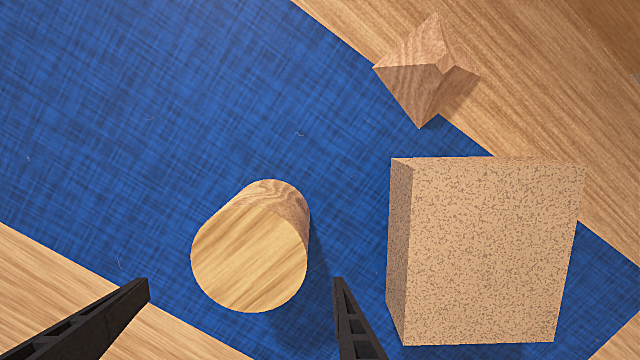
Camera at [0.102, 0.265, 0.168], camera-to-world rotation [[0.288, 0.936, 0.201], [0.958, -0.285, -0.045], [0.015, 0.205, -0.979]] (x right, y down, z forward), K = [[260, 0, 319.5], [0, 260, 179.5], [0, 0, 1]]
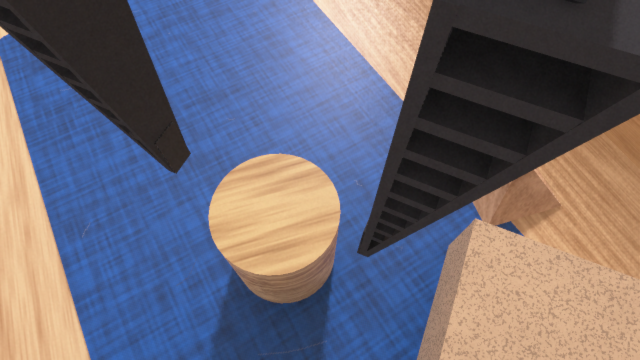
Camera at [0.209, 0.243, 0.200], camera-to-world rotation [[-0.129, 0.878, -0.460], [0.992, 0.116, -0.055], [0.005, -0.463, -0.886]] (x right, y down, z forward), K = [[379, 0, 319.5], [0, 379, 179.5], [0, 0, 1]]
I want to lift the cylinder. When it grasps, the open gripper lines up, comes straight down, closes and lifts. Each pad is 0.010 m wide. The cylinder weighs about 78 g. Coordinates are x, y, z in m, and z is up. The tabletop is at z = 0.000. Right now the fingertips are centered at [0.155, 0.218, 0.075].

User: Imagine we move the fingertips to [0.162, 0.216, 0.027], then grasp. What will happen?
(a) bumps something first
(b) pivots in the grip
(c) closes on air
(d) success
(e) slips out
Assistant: d

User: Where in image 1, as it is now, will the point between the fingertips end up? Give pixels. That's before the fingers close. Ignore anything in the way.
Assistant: [265, 250]

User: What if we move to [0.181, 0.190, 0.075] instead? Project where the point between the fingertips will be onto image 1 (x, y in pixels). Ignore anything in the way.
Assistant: [200, 358]

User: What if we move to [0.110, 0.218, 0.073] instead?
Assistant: [201, 184]

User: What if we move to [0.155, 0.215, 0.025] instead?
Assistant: [260, 237]

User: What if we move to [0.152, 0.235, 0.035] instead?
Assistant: [289, 232]

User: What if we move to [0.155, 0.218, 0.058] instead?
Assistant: [251, 265]

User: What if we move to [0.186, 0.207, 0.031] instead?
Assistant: [263, 293]

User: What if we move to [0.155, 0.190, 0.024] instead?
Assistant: [220, 248]

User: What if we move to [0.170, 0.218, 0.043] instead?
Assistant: [268, 276]
